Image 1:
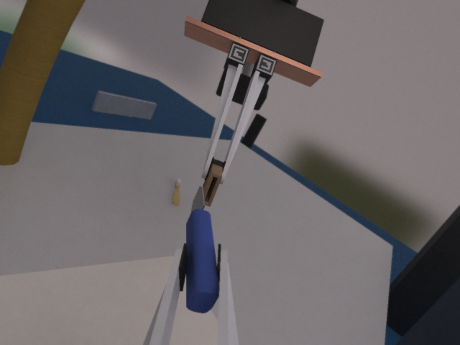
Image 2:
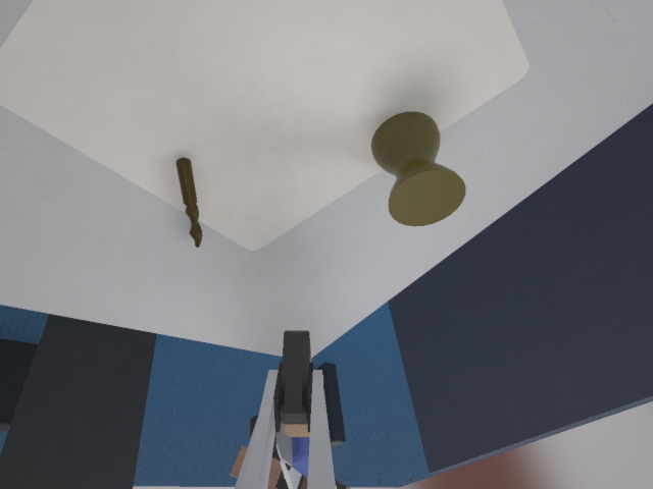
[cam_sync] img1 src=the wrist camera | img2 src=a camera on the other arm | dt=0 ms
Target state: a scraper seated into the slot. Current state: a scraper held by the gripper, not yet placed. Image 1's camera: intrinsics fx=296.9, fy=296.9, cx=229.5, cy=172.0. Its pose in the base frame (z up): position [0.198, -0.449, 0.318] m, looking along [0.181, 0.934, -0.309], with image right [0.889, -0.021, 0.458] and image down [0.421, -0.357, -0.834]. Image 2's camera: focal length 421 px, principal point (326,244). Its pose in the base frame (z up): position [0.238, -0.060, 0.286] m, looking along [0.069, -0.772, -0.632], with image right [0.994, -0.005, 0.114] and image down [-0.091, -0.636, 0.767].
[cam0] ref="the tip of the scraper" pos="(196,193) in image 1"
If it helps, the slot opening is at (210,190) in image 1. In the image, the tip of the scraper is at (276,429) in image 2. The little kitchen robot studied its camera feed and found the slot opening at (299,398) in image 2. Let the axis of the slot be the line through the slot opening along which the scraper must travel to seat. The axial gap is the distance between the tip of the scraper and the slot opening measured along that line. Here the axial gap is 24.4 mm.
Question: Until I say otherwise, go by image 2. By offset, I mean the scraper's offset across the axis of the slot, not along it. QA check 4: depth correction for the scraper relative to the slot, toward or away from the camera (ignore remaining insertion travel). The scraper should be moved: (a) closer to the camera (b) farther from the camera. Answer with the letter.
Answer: b
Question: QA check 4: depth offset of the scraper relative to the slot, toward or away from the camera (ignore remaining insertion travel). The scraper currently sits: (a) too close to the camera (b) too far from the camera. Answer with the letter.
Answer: a
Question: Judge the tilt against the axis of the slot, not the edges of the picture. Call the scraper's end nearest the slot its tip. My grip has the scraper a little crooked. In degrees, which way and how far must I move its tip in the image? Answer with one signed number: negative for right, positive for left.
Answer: -8°
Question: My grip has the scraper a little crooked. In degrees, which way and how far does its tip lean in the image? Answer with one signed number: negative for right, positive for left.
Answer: 8°
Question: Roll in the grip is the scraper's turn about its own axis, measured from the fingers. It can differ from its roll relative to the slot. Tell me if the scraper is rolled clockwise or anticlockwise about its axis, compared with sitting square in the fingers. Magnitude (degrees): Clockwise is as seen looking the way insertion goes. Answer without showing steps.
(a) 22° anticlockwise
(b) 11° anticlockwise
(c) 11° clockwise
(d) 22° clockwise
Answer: d
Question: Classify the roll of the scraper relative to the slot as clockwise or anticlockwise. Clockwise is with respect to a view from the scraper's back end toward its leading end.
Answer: clockwise
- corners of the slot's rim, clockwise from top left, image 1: (213,177), (217,178), (207,202), (203,201)
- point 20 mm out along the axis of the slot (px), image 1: (209,202)
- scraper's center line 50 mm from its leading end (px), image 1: (199,239)
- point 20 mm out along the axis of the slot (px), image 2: (302,412)
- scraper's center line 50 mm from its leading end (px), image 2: (299,450)
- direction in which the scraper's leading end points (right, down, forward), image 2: [-0.15, -0.58, -0.80]
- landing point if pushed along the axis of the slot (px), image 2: (271,413)
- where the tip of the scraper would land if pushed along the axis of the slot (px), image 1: (199,179)
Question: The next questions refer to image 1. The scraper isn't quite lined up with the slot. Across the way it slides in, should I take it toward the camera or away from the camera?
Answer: away
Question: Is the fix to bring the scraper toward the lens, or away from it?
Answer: Away from the lens, 8 mm.
